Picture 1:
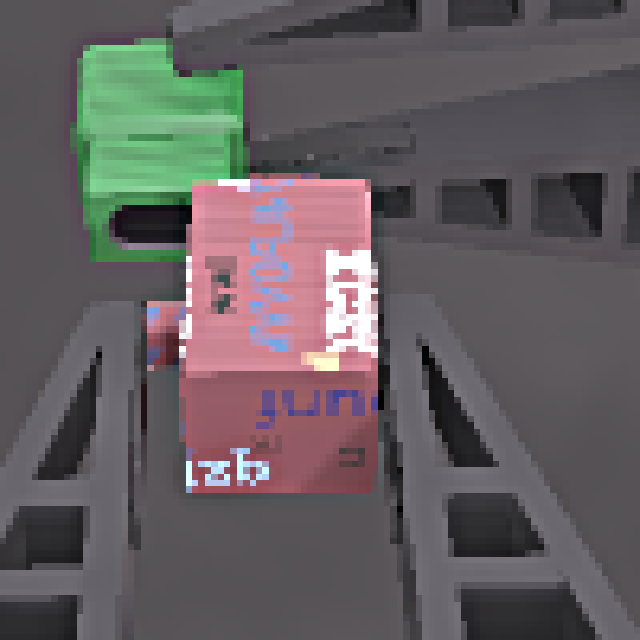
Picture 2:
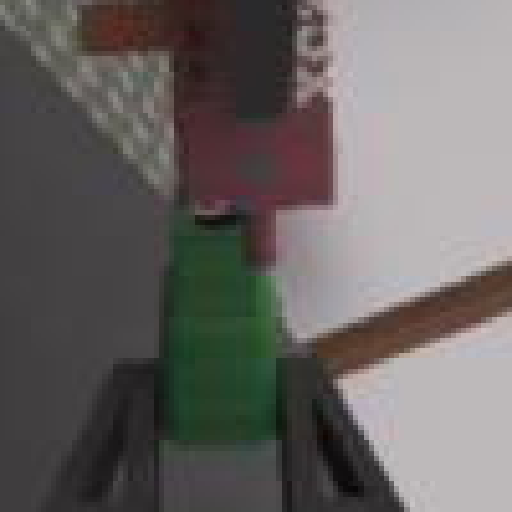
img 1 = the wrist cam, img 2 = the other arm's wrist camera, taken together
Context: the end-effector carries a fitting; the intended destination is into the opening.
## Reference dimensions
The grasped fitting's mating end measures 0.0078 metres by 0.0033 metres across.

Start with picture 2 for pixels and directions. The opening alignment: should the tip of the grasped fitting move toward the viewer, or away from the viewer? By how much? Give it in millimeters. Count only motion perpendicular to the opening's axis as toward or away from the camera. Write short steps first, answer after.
Picture 2: leading end at (259, 254), opening at (214, 208)
Picture 1: leading end at (282, 188), opening at (159, 226)
Let g be the gap along the axis, d the offset away from picture 2's camera, and s the offset to the right in picture 2
s ≈ 4.3 mm
In picture 2 it looks -4.3 mm out along the axis: 0.92 g + 0.4 d - 0.01 s = -4.3
In picture 1 it looks 11.1 mm across the axis (right is positive): -1.0 d - 0.07 s = 11.1
Solving: g = 0.3 mm, d = -11.4 mm
Final answer: 11.4 mm away

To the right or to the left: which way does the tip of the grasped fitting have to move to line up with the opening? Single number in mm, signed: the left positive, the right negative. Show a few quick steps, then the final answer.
Leading end at (259, 254), opening at (214, 208)
Gap along the axis ≈ 0.3 mm
Pushed straight in, it lands at (259, 257)
Its miss has a component of 44.4 px to the right
Scale that way ≈ 10.35 px/mm
Offset = 44.4 / 10.35 = 4.3 mm
Final answer: +4.3

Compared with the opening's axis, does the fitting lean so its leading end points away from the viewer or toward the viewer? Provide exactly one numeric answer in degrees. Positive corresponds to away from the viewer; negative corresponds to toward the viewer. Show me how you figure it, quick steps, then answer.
If it were straight, the fitting would be seen about 65° from end-on
It's seen about 67° from end-on
Its tail end leans 67 - 65 = 2° away from the viewer, so its leading end points toward the viewer
Final answer: -2

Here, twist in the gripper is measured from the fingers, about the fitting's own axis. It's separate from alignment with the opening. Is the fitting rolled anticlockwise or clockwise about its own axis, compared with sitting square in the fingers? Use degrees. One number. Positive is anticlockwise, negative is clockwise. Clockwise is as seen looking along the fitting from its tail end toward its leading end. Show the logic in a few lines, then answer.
Across its leading end, its midline runs from (242, 255) to (277, 253)
Square in the fingers, that would run from (242, 255) to (277, 253)
So it's rolled about 0°
Final answer: 0

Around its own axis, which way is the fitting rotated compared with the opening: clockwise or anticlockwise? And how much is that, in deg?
0°
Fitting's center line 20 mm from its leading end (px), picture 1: (280, 338)
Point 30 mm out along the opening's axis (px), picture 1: (151, 452)
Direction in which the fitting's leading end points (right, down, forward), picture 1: [0.04, -0.65, 0.76]
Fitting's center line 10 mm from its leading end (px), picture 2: (254, 152)
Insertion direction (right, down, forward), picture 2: [0.04, 0.87, 0.49]
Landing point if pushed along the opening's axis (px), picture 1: (282, 186)
